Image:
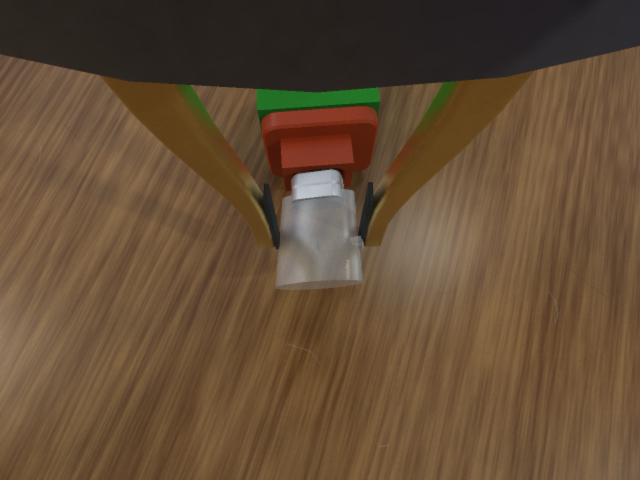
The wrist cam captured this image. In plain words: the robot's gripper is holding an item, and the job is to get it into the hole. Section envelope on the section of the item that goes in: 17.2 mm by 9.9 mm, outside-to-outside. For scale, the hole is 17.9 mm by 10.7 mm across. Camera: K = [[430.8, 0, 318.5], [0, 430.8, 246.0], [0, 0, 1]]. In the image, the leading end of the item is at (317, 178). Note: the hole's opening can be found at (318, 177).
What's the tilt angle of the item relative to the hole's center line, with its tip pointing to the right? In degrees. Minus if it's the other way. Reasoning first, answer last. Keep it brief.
Tip at (317, 178)
30 mm back along its center line: (318, 261)
If it were straight, that would be at (324, 261)
The difference has a component of 6.5 px to the left
At about 3.14 px/mm, that's 6.5 / 3.14 = 2.1 mm
Its rear end leans asin(2.1 / 30) = 4° that way, so its tip points to the right
Answer: 4
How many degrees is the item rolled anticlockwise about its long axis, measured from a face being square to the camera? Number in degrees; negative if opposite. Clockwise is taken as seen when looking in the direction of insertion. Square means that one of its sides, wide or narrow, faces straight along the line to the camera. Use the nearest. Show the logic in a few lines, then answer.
Across its tip, its midline runs from (294, 181) to (340, 175)
Square to the camera, that would run from (293, 178) to (341, 178)
So it's rolled about 13° anticlockwise
Answer: 13
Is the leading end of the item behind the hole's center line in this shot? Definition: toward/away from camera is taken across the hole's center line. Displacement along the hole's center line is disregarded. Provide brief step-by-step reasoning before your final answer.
Tip at (317, 178), hole at (318, 177)
Gap along the axis ≈ 2.5 mm
Pushed straight in, it lands at (316, 172)
Its miss has a component of 5.8 px toward the viewer
Scale that way ≈ 1.41 px/mm
Offset = 5.8 / 1.41 = 4.1 mm
Answer: no
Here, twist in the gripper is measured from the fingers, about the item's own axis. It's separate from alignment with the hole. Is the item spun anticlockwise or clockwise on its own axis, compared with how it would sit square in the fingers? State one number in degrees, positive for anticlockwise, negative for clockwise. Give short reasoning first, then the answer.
Across its tip, its midline runs from (294, 181) to (340, 175)
Square in the fingers, that would run from (293, 178) to (341, 178)
So it's rolled about 13° anticlockwise
Answer: 13
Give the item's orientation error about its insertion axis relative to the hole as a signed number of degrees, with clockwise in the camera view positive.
-12°
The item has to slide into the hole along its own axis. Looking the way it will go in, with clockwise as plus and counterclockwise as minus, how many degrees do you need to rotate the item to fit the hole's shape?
+12°
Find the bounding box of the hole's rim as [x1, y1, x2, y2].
[292, 169, 343, 186]
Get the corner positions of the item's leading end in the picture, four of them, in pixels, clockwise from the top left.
(290, 174), (338, 168), (343, 182), (298, 188)
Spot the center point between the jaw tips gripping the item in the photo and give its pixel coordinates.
(319, 241)
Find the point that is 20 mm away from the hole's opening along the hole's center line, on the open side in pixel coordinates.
(322, 230)
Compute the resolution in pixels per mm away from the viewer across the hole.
1.4
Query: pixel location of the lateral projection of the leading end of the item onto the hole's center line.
(318, 184)
